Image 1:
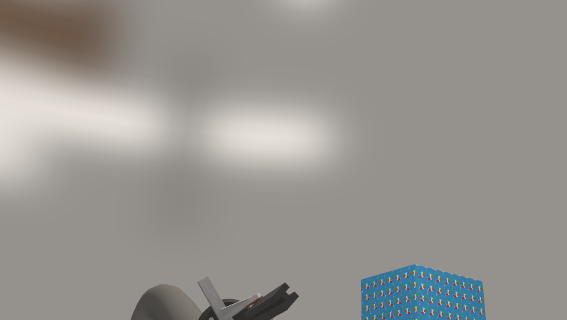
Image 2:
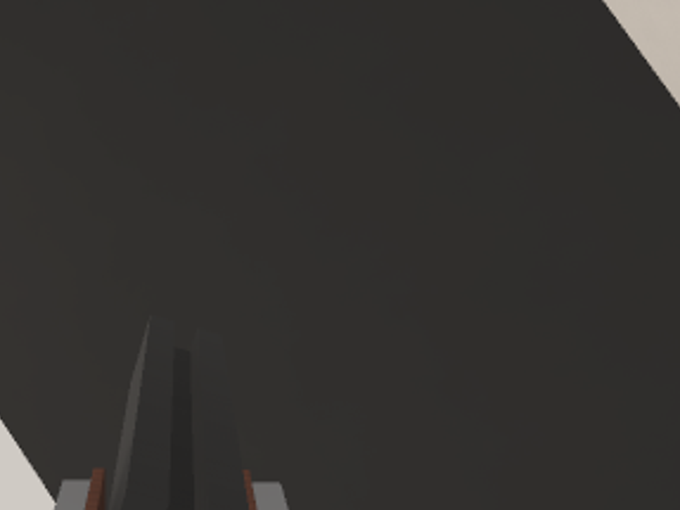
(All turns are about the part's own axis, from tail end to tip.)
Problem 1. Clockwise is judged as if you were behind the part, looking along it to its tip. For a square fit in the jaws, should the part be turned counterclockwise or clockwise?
counterclockwise
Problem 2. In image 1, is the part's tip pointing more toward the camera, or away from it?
toward
